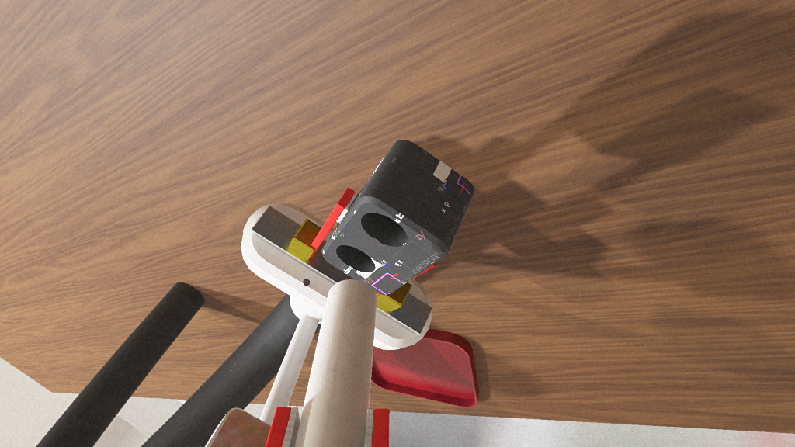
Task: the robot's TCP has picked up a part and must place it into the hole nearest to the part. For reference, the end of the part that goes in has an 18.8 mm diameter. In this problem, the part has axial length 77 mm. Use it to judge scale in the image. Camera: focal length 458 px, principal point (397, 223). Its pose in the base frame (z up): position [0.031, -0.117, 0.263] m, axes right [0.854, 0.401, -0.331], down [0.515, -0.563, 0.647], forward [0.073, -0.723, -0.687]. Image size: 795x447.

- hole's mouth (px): (383, 230)
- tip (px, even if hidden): (352, 297)
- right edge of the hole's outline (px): (406, 242)
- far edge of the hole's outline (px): (377, 241)
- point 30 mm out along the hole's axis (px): (350, 290)
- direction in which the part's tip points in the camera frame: [0.01, -0.50, 0.87]
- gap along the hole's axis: 29.3 mm
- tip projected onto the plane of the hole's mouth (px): (384, 239)
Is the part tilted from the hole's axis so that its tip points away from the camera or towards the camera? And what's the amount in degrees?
31 degrees away
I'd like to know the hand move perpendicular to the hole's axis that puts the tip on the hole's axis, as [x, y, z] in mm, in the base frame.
[-2.5, 6.1, 1.2]
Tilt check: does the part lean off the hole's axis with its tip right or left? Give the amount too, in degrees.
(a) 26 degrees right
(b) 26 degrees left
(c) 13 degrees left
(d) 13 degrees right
c
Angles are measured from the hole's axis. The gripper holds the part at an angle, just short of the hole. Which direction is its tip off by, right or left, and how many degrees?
Left, 13 degrees
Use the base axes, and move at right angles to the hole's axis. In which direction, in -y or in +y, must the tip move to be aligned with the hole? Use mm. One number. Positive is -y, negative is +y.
-6.1
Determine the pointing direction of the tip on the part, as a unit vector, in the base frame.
[-0.19, -0.34, -0.92]
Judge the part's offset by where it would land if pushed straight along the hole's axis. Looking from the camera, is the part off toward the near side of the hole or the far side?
Far side
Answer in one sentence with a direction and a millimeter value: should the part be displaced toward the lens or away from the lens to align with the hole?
It should be displaced 6.3 mm toward the lens.
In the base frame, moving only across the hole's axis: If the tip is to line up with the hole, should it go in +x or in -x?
-x
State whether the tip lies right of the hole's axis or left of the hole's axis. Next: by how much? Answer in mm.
2.0 mm right
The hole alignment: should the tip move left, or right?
left
